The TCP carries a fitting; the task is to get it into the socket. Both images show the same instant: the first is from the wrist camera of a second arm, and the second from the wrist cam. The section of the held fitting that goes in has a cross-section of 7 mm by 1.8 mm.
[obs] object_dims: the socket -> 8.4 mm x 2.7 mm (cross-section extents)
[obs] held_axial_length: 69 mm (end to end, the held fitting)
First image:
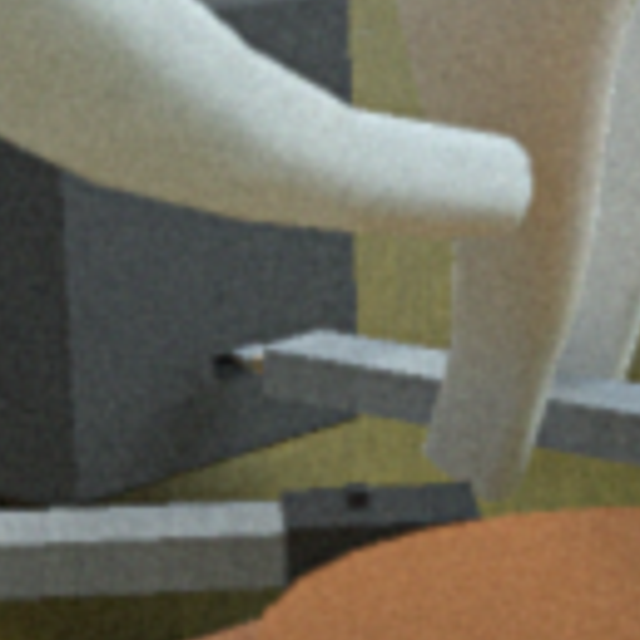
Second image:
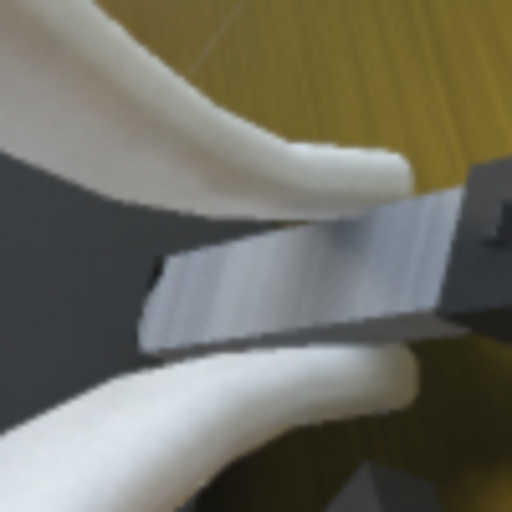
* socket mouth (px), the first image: [241, 364]
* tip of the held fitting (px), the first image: [243, 353]
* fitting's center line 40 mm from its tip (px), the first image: [580, 414]
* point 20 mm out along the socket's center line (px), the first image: [392, 395]
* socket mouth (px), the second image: [158, 304]
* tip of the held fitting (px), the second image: [146, 318]
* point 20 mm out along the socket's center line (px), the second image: [261, 296]
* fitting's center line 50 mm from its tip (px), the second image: [466, 260]
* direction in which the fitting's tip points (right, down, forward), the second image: [-0.51, 0.13, 0.85]
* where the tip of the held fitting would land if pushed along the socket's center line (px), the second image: [135, 319]
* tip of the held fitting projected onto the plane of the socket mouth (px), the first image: [226, 350]
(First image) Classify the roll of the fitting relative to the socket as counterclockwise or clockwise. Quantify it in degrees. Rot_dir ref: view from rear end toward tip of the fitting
clockwise, 1°
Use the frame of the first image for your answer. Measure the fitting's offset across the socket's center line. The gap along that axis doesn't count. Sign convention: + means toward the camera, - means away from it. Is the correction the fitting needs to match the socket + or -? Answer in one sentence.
The correction is -.
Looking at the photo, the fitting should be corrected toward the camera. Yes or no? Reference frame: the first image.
No
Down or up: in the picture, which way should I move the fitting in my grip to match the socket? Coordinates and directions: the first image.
down
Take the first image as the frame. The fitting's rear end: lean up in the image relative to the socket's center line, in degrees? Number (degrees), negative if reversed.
1
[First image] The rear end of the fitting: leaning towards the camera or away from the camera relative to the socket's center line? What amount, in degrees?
away, 3°
